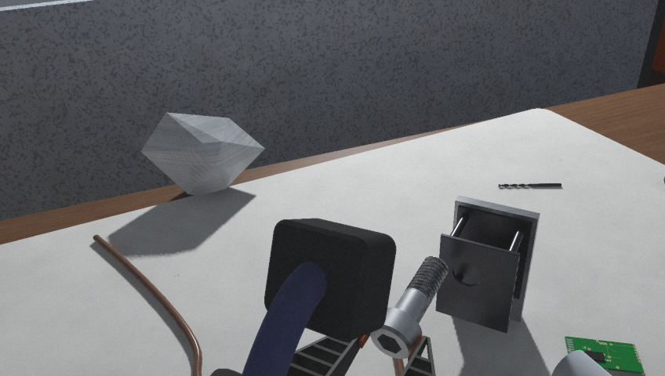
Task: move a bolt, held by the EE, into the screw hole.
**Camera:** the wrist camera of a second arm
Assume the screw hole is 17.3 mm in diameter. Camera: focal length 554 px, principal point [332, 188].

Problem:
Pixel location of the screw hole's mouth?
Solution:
[466, 274]
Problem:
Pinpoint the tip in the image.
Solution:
[436, 265]
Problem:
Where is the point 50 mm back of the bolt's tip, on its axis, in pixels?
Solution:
[399, 327]
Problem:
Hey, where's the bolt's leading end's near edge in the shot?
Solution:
[440, 258]
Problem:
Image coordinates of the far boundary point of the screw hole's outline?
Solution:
[461, 284]
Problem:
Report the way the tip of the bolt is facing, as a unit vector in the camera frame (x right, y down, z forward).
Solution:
[0.52, -0.56, 0.65]
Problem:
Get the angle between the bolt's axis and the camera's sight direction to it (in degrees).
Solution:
49.7°
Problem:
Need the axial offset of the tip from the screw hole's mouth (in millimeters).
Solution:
9.5 mm
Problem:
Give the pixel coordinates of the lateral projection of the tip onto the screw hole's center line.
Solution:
[461, 284]
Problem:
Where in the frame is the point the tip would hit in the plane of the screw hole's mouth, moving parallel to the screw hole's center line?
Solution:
[441, 256]
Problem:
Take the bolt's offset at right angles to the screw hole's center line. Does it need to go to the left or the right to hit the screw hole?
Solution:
right
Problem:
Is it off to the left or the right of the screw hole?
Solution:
left
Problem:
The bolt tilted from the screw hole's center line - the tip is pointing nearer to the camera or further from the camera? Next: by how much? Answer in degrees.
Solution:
Nearer, 7.8°
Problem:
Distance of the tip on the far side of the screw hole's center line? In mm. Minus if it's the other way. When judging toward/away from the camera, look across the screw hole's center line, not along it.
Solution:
-3.4
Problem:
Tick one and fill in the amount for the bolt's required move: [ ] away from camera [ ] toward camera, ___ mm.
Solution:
Away from camera, 3.4 mm
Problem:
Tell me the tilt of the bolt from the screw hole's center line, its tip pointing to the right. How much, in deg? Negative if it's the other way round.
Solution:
1.2
